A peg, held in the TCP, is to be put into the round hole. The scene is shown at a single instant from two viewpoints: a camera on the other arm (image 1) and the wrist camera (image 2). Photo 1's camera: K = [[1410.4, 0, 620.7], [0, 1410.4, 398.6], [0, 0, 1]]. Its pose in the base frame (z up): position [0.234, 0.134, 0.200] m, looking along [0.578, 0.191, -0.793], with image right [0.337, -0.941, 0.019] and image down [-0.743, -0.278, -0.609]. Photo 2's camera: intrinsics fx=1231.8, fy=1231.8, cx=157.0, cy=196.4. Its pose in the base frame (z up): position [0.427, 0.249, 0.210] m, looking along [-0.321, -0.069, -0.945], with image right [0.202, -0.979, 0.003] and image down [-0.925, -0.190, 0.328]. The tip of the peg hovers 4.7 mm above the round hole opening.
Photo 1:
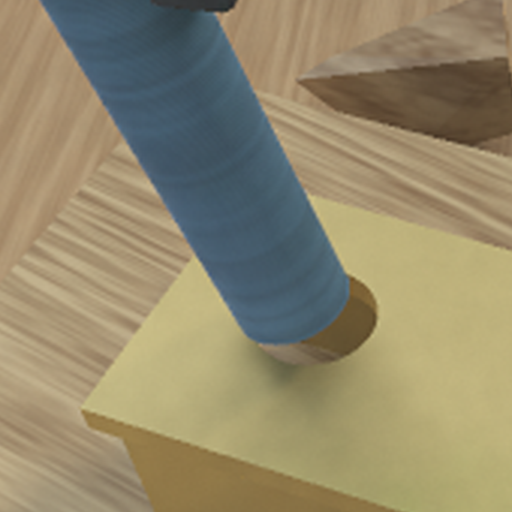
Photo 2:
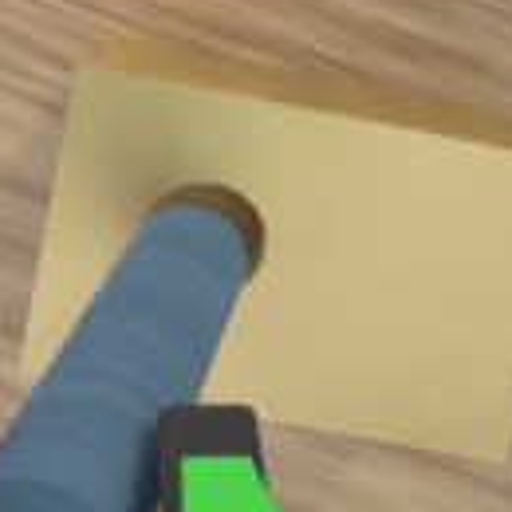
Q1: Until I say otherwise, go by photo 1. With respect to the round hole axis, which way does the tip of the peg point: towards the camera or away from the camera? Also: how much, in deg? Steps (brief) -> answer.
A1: If it were straight, the peg would be seen about 43° from end-on
It's seen about 49° from end-on
Its back end leans 49 - 43 = 6° away from the camera, so its tip points towards the camera
Answer: Towards, 6°
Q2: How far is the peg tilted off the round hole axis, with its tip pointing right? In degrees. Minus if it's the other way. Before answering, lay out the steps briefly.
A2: Tip at (293, 300)
50 mm back along its center line: (151, 45)
If it were straight, that would be at (230, 45)
The difference has a component of 77.5 px left
At about 7.87 px/mm, that's 77.5 / 7.87 = 9.8 mm
Its back end leans asin(9.8 / 50) = 11° that way, so its tip points right
Answer: +11
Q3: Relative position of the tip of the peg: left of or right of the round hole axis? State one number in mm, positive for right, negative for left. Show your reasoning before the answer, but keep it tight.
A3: Tip at (293, 300), round hole at (315, 316)
Gap along the axis ≈ 4.7 mm
Pushed straight in, it lands at (298, 320)
Its miss has a component of 17.0 px left
Scale that way ≈ 6.33 px/mm
Offset = 17.0 / 6.33 = 2.7 mm
Answer: -2.7
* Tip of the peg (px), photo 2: (188, 259)
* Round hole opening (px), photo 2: (203, 242)
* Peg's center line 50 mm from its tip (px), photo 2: (108, 416)
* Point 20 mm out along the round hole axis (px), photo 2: (208, 292)
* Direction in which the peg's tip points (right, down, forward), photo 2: [0.21, -0.33, 0.92]
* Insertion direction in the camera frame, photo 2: [0.00, -0.33, 0.94]
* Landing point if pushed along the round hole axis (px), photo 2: (187, 248)
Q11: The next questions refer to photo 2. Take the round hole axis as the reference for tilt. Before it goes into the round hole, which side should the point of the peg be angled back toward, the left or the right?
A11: It should be angled back toward the left.
